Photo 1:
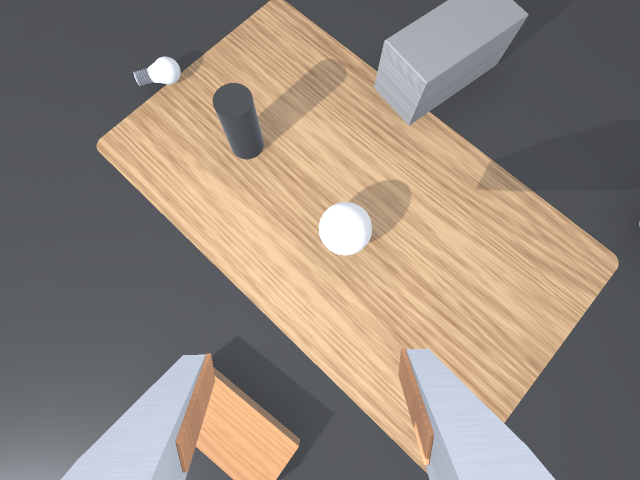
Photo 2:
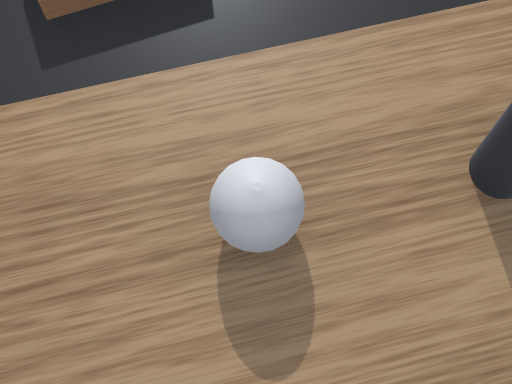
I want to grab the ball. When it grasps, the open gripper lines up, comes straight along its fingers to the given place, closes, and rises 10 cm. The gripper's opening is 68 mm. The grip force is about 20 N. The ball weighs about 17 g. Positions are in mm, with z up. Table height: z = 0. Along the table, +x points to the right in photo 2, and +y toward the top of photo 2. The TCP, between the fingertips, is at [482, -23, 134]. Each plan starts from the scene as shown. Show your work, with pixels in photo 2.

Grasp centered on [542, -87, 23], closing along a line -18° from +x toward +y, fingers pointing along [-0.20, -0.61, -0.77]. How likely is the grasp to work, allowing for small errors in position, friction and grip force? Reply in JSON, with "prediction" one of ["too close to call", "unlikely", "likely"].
Open fingertips: [174, 167] and [337, 217]
Their height above the table: 23 mm
Way in: clear.
The fingers overlap it by 14 mm from their tips.
Width at the pads: 35 mm
Once gripped, the pads press on it about 15° from head-on.
Weight: about 17 g
Center of mass: [256, 204]
The pads can hold that.
Answer: {"prediction": "likely"}

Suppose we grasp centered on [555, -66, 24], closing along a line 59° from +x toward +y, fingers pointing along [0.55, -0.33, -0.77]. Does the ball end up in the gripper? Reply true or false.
Open fingertips: [243, 211] and [328, 82]
Their height above the table: 24 mm
Way in: a finger hits the ball at [222, 193].
Answer: false

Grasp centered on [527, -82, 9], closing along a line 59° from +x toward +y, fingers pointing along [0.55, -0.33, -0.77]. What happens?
Open fingertips: [173, 260] and [261, 131]
Their height above the table: 9 mm
Way in: clear.
The fingers overlap it by 9 mm from their tips.
They only catch its edge, so the first finger pushes it aside.
Answer: A finger catches its edge, and pushes it aside.

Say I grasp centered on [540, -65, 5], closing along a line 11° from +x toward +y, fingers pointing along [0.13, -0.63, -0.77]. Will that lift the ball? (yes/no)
Open fingertips: [171, 174] and [325, 146]
Their height above the table: 5 mm
Way in: clear.
Between the pads: nothing. They close 4 mm to the side of it.
Answer: no
